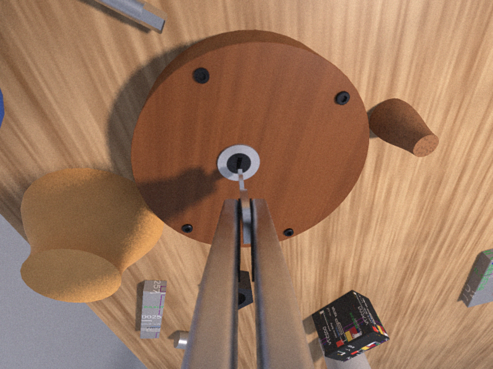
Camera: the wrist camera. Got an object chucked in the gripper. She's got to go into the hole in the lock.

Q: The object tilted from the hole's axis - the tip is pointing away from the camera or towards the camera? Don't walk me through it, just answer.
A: Towards

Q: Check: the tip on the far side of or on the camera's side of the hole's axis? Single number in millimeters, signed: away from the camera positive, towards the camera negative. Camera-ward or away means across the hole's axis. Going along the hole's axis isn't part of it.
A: 1.8

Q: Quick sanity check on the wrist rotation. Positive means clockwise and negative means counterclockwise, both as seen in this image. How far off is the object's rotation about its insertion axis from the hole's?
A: -11°

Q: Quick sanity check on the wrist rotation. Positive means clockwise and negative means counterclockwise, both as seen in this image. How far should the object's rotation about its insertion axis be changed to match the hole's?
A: 11°

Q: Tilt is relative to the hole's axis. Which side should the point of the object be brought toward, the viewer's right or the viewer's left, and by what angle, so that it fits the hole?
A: The viewer's left, 3°

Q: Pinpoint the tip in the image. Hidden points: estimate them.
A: (239, 171)

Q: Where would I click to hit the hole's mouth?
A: (238, 163)

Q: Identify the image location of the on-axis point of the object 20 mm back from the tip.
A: (242, 196)

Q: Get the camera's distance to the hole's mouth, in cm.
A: 15.5 cm

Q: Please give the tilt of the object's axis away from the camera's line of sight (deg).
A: 38

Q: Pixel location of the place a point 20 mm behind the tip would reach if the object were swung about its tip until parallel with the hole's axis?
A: (244, 194)

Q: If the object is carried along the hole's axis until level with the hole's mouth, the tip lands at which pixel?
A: (238, 166)

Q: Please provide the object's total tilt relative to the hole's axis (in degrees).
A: 4
